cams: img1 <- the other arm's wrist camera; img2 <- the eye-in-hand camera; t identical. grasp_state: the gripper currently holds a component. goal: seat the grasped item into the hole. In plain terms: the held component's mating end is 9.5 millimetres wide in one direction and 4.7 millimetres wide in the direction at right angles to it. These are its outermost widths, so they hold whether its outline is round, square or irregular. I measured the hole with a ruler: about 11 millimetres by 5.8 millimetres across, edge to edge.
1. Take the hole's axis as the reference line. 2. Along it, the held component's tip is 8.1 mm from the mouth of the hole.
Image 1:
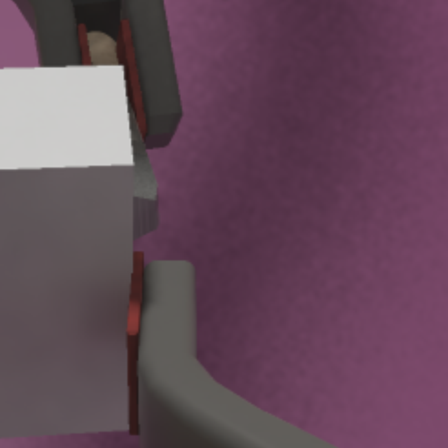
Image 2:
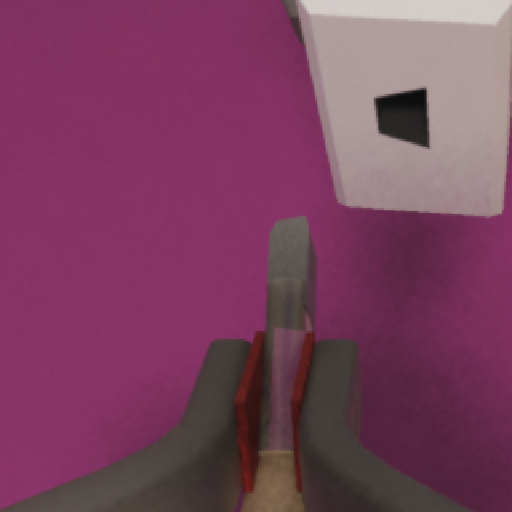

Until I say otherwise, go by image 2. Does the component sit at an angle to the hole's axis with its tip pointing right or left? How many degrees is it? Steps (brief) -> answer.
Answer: Tip at (293, 227)
30 mm back along its center line: (282, 481)
If it were straight, that would be at (248, 470)
The difference has a component of 34.5 px right
At about 9.41 px/mm, that's 34.5 / 9.41 = 3.7 mm
Its back end leans asin(3.7 / 30) = 7° that way, so its tip points left
So: left, 7 degrees
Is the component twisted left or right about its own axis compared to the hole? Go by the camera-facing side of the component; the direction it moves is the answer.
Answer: right
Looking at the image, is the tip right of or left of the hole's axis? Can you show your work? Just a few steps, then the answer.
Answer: Tip at (293, 227), hole at (402, 117)
Gap along the axis ≈ 8.1 mm
Pushed straight in, it lands at (304, 170)
Its miss has a component of 87.5 px left
Scale that way ≈ 8.7 px/mm
Offset = 87.5 / 8.7 = 10.1 mm
So: left
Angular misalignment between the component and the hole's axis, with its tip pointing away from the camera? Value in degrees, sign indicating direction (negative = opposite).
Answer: -7
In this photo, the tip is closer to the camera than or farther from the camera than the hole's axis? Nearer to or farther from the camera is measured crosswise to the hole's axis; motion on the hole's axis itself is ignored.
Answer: farther
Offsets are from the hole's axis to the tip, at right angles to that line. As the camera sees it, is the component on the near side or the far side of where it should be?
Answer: the far side
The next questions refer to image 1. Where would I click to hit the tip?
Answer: (141, 216)
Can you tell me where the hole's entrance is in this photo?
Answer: (28, 192)
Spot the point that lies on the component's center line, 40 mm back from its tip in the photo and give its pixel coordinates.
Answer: (93, 58)
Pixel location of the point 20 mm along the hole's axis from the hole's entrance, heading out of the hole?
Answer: (26, 78)
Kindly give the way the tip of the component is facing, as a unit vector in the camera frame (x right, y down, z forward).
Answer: [0.22, 0.59, -0.77]
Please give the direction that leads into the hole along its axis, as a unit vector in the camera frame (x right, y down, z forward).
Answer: [0.12, 0.70, -0.70]
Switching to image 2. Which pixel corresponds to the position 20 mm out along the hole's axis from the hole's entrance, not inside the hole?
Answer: (379, 276)
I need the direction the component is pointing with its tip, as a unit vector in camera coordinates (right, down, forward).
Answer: [0.00, -0.95, 0.31]
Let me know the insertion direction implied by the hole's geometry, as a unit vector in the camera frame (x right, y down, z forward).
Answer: [0.11, -0.90, 0.43]
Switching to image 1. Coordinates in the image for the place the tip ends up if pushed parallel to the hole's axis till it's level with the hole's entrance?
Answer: (147, 265)
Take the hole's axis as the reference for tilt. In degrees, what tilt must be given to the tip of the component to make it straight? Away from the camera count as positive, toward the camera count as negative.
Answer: +8°
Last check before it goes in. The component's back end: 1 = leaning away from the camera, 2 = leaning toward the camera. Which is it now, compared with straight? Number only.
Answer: 1
